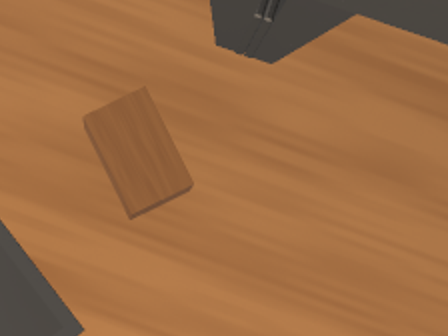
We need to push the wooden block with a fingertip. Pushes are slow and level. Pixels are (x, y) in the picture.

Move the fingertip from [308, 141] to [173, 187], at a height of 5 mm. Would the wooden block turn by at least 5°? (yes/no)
yes

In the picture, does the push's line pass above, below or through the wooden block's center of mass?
Below it

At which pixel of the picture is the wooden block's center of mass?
[137, 154]

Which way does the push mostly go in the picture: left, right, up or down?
left
